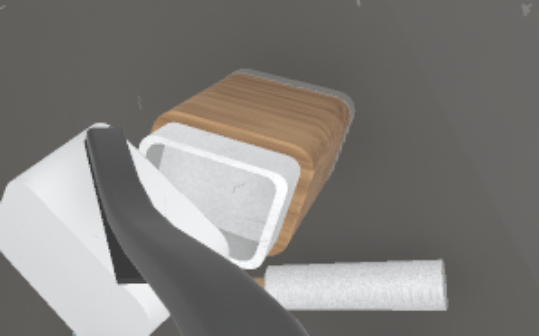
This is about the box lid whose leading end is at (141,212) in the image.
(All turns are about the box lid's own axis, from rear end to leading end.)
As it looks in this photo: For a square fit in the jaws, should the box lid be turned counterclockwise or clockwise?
Counterclockwise
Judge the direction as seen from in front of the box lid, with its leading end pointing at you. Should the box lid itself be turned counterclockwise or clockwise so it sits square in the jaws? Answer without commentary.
Clockwise
